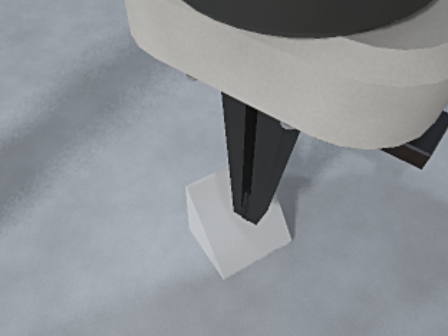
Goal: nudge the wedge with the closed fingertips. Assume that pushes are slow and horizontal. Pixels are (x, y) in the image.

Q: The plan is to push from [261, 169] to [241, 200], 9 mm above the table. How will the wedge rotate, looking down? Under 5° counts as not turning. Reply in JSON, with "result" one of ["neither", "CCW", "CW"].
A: {"result": "neither"}

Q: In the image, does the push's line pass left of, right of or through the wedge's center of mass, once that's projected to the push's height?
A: Through it

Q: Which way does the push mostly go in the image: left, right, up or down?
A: down
